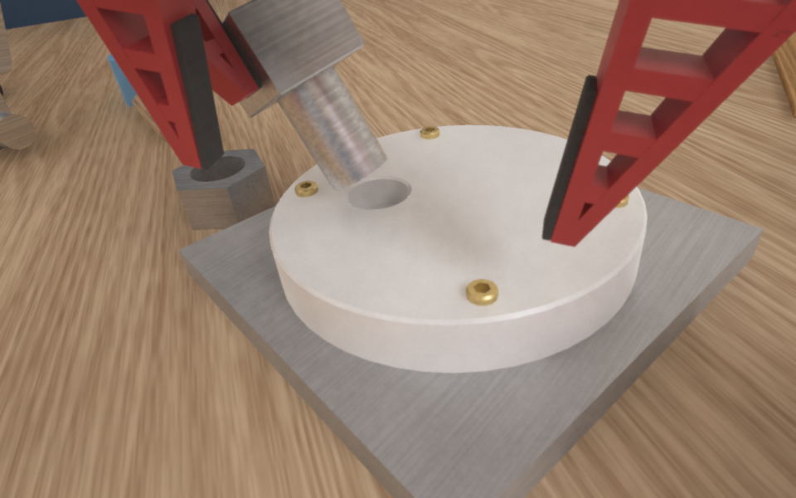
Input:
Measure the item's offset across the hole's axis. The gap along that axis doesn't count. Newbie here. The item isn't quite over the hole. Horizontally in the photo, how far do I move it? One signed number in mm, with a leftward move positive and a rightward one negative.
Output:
-4.2 mm
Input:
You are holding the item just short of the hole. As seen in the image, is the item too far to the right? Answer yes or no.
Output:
No
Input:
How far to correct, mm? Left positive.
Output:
-4.2 mm
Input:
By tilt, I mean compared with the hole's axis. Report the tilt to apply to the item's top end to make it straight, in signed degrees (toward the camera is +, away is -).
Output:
+17°
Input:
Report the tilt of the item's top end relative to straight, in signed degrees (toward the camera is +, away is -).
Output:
-17°
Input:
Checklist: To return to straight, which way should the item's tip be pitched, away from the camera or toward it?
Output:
The tip should be pitched 17° away from the camera.
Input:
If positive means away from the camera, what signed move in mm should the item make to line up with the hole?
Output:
+4.2 mm
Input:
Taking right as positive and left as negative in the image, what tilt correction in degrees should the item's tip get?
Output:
-23°
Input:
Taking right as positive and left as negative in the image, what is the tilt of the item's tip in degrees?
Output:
23°
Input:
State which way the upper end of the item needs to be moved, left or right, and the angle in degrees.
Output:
Right, 23 degrees
